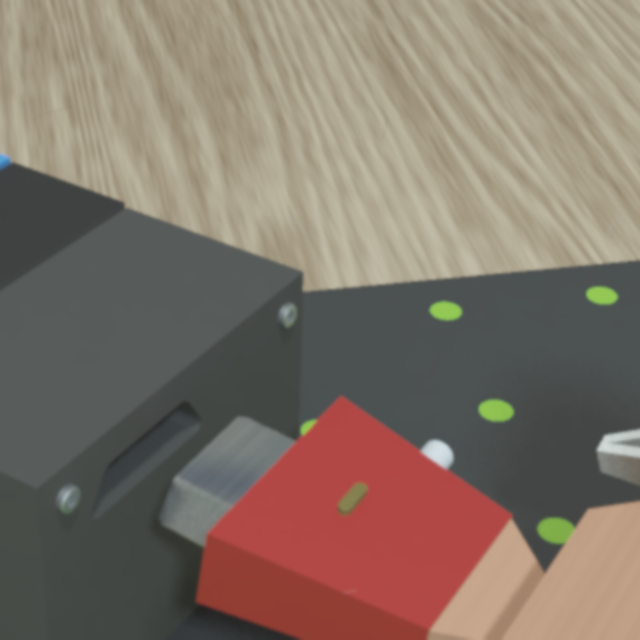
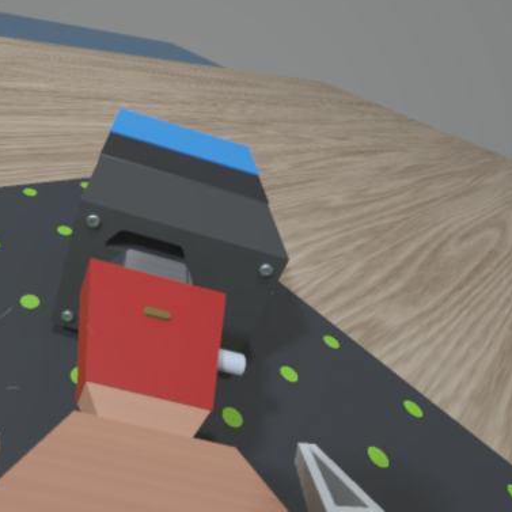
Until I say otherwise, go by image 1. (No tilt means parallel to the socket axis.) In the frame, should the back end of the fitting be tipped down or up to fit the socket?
up
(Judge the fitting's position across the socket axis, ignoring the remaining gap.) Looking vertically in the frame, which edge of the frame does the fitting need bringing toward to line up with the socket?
The bottom edge
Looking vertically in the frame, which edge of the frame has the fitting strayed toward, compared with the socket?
The top edge
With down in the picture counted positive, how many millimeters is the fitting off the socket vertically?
-2.4 mm
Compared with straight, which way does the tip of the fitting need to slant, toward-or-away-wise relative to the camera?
Away from the camera
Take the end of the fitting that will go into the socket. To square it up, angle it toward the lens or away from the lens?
Away from the lens
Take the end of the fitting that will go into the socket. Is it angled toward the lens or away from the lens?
Toward the lens
